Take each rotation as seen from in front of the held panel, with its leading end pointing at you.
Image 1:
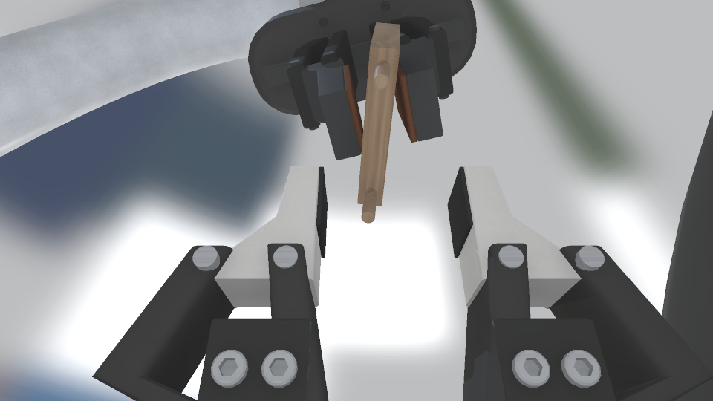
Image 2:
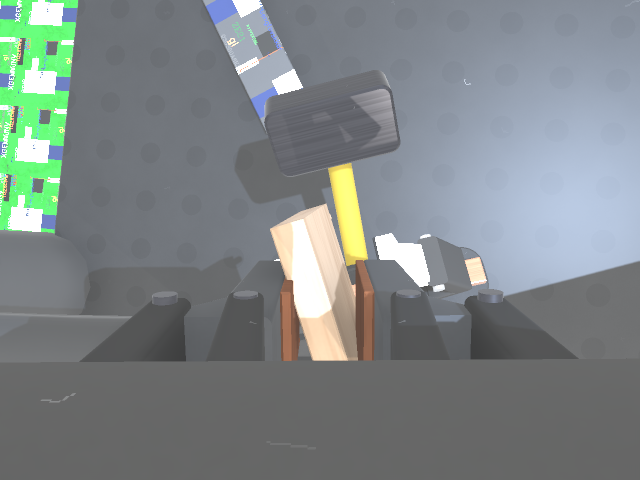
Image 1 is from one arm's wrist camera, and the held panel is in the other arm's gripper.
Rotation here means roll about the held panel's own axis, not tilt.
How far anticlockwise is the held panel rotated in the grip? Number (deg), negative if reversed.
-17
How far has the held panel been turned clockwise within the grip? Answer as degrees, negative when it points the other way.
+17
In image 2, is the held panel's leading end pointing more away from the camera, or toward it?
Away
